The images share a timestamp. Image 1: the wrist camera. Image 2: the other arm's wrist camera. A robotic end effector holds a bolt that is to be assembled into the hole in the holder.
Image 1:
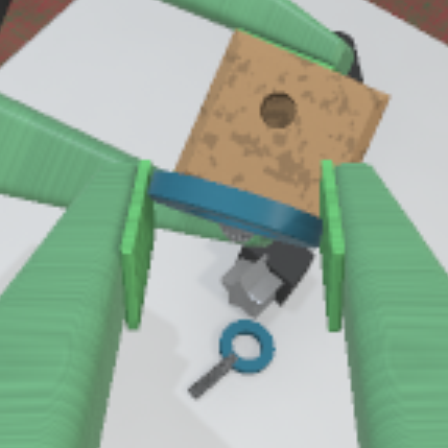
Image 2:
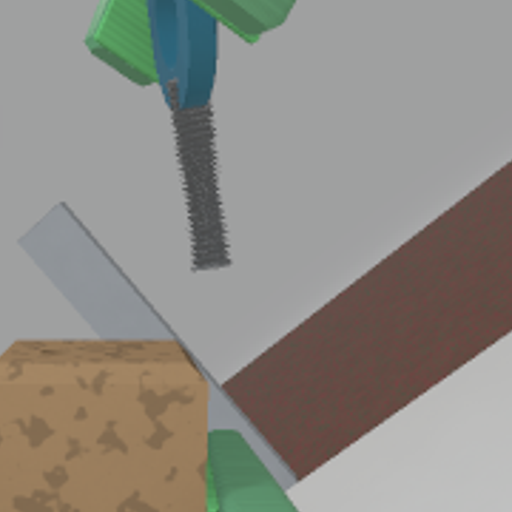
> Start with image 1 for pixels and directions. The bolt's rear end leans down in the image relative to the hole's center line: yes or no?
No

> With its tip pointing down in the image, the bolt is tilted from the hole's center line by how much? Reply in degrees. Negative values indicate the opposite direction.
9

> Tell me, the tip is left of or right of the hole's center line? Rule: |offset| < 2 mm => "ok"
Left

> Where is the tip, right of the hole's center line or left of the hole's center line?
Left

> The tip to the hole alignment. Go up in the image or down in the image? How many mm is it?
Up, 19.6 mm

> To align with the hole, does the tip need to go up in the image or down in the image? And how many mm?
Up, 19.6 mm

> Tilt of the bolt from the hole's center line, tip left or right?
Left

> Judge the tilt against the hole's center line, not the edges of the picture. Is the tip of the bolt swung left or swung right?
It's swung left.
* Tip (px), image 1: (239, 225)
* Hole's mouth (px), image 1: (278, 110)
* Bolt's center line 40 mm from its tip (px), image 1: (234, 205)
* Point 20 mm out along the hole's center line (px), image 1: (276, 106)
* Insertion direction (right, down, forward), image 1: [0.07, -0.04, 1.00]
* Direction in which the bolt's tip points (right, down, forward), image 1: [0.03, 0.11, 0.99]
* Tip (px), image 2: (211, 267)
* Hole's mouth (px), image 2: (63, 351)
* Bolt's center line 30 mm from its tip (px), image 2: (182, 36)
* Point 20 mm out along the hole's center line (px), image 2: (61, 202)
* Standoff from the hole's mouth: 11.4 mm
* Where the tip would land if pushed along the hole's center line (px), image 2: (209, 350)
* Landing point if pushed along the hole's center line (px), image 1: (243, 220)

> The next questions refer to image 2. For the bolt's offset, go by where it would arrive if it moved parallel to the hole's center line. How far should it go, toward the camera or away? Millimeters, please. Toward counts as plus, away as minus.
+2.7 mm

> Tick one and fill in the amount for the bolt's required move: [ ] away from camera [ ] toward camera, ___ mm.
Toward camera, 2.7 mm

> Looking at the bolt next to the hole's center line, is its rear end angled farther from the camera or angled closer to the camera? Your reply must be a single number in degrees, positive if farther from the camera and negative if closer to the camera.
-2
